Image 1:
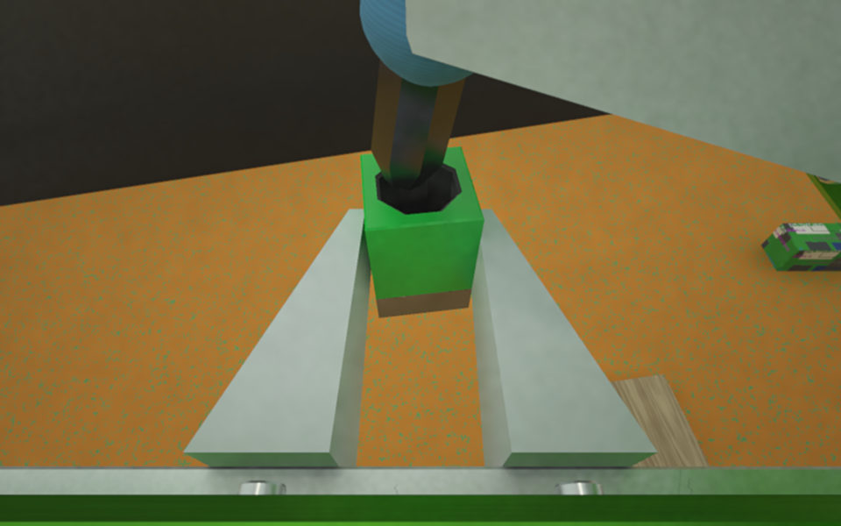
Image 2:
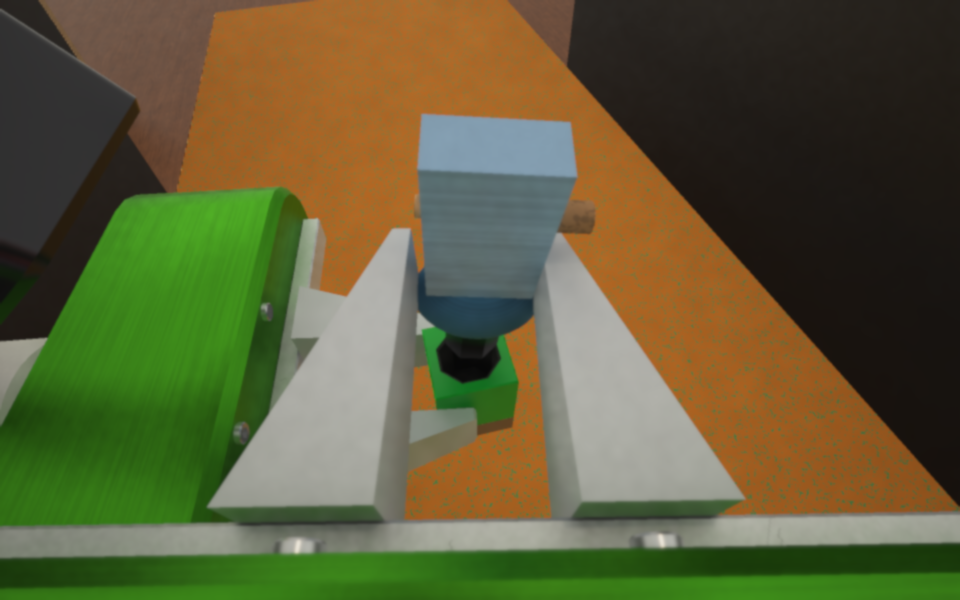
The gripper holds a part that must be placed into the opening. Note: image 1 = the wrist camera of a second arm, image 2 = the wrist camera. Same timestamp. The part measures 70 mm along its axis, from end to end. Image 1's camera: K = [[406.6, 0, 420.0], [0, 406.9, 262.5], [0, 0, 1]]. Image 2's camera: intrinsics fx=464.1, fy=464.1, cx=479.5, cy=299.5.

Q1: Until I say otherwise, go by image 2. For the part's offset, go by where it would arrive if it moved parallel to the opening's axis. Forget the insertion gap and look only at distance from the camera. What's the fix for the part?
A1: Move it toward the camera.

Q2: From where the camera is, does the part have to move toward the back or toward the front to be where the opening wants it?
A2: front

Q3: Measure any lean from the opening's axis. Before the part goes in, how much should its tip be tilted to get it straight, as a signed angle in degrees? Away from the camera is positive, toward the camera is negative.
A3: -10°

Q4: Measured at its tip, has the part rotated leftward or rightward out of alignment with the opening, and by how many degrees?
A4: Leftward, 4°
